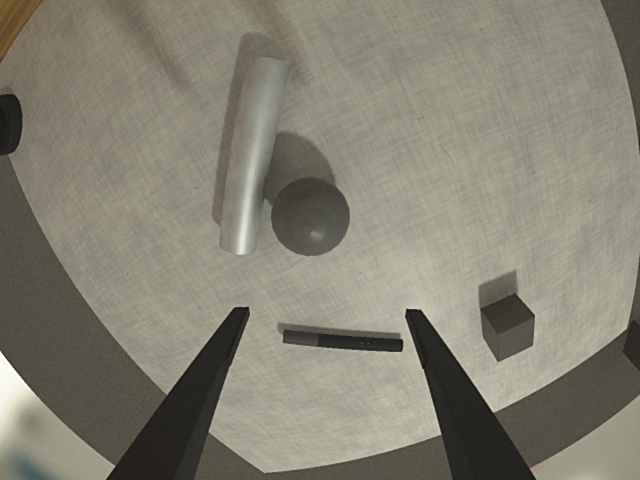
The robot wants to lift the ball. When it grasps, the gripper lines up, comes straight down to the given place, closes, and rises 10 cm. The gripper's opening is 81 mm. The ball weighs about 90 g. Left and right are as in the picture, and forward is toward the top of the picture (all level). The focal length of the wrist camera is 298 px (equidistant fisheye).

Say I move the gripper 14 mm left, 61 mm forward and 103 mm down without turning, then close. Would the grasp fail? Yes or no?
Yes

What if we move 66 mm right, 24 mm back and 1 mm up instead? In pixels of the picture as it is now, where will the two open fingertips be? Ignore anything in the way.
(372, 348) and (498, 339)

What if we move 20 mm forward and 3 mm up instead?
(243, 279) and (412, 281)
